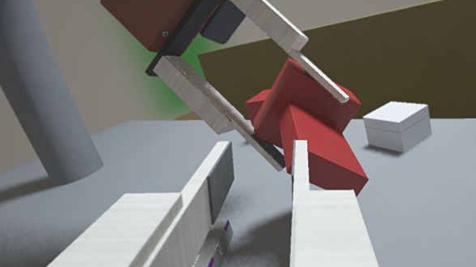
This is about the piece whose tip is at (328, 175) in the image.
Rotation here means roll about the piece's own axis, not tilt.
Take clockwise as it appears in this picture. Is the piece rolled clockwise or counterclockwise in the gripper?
counterclockwise
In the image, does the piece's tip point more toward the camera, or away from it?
toward
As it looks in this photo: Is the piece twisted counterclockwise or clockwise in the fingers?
counterclockwise
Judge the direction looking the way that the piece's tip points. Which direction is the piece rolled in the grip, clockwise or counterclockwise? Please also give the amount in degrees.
clockwise, 10°
